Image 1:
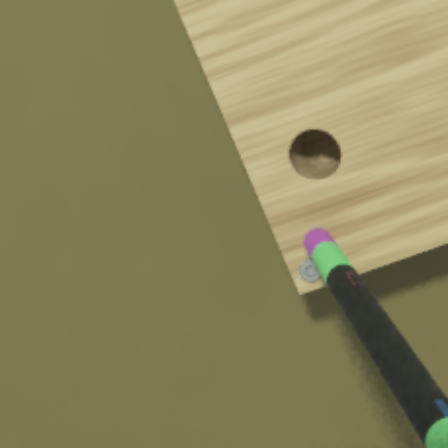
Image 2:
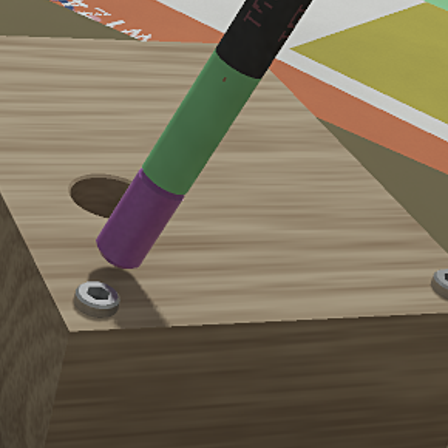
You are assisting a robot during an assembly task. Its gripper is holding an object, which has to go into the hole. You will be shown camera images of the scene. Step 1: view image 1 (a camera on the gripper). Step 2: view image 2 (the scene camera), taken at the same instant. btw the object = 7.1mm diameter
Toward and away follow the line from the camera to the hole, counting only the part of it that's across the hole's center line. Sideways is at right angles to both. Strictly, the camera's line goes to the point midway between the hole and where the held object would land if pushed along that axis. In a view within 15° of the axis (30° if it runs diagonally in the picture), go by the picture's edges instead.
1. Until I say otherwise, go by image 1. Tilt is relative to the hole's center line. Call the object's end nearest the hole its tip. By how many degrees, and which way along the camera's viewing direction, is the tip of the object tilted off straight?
10° away from the camera
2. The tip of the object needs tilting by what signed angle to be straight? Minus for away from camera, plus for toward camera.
+10°
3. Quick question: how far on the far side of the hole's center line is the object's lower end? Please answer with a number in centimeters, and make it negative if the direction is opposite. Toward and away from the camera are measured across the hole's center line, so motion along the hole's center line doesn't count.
1.9
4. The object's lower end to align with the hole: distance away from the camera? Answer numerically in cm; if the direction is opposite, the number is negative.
-1.9
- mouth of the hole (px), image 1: x=315, y=155
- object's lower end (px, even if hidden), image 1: x=317, y=240
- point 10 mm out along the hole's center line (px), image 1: x=309, y=164
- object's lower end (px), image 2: x=115, y=256
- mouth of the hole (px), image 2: x=111, y=196
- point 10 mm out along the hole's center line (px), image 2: x=124, y=139
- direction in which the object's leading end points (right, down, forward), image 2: [-0.47, 0.79, 0.40]
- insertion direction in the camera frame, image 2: [-0.18, 0.87, 0.46]
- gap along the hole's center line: 0.3 cm
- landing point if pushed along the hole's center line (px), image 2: x=111, y=272
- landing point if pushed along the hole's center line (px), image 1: x=318, y=237
